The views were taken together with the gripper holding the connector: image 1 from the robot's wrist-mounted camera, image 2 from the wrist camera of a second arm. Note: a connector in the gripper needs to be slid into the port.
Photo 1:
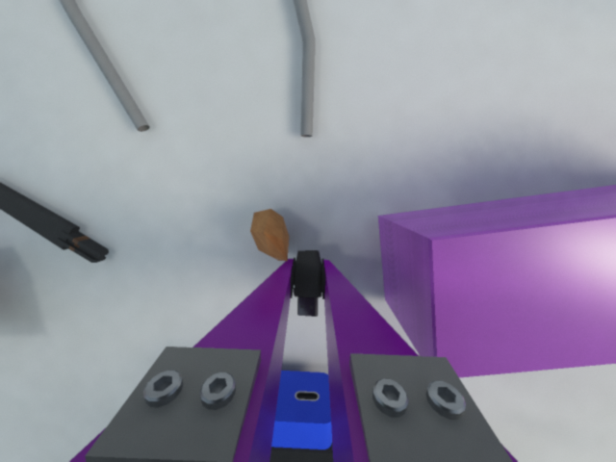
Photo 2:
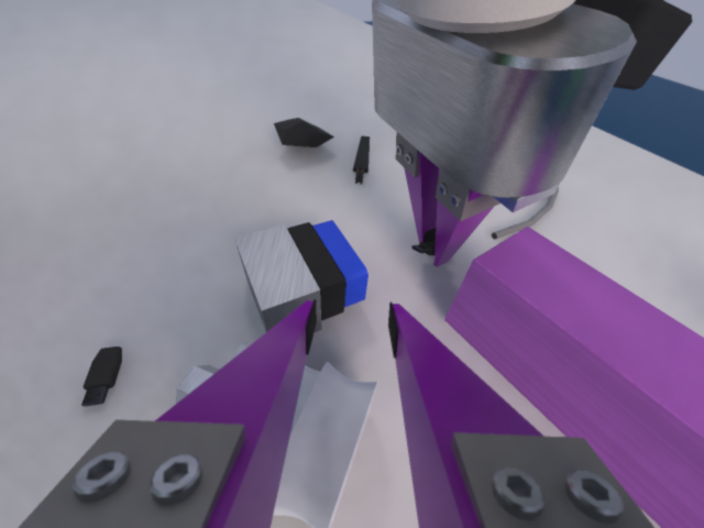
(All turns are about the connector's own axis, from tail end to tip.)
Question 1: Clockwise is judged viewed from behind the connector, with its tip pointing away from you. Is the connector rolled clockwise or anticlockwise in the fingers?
clockwise
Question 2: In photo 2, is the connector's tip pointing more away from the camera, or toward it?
toward
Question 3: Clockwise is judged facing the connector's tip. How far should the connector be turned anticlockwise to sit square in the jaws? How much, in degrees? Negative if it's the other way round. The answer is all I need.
-20
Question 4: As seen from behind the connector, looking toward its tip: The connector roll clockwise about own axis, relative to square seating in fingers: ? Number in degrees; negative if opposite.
20
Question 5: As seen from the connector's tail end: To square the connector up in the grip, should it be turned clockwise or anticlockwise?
anticlockwise
